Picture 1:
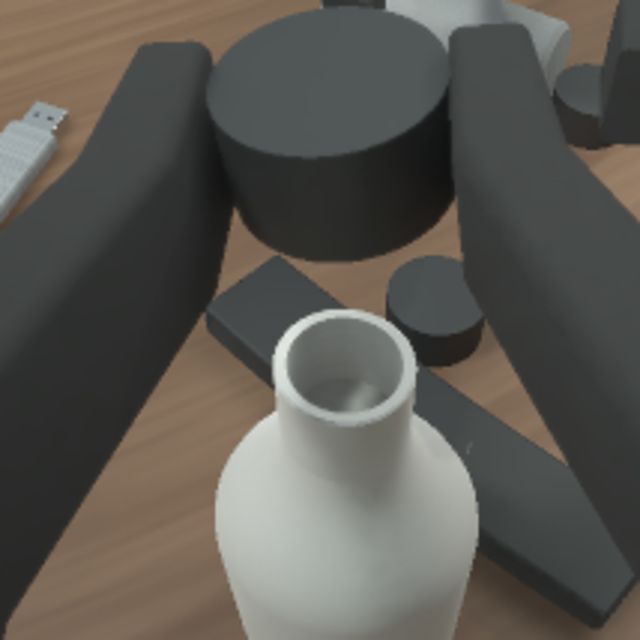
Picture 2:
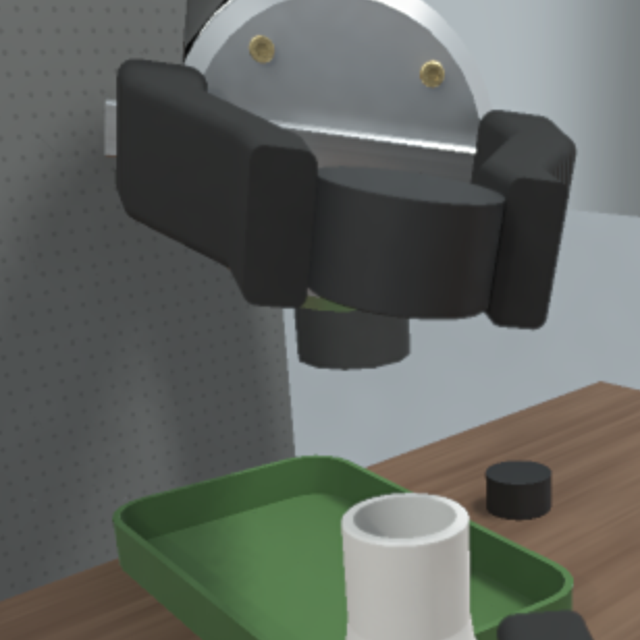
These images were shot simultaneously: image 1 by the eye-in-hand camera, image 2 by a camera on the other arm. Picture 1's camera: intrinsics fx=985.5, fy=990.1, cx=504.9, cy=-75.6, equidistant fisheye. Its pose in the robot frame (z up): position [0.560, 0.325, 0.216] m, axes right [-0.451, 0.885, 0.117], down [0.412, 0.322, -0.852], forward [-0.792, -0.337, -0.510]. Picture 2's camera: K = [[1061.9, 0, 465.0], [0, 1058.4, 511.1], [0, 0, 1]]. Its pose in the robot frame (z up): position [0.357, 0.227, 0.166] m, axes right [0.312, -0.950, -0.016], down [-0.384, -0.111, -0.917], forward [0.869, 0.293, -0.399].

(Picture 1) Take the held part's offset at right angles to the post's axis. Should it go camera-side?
Yes.
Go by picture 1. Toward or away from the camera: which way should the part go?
Toward the camera
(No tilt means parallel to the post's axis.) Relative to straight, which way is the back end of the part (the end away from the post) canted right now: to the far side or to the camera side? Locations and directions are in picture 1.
Far side
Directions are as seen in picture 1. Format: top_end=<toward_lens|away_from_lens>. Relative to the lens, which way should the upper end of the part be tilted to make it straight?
top_end=toward_lens
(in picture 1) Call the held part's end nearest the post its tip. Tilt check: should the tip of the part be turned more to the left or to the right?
left
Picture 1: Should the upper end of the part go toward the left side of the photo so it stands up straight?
No
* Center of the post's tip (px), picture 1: (344, 363)
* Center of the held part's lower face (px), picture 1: (346, 181)
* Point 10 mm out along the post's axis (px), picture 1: (344, 322)
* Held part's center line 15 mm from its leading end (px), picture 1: (327, 75)
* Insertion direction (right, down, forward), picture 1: [-0.12, 0.85, 0.51]
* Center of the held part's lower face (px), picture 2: (397, 294)
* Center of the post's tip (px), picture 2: (404, 516)
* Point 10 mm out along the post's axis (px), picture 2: (402, 456)
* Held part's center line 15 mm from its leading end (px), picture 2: (410, 184)
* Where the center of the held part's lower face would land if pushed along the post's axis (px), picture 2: (407, 521)
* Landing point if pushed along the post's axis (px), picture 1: (345, 353)
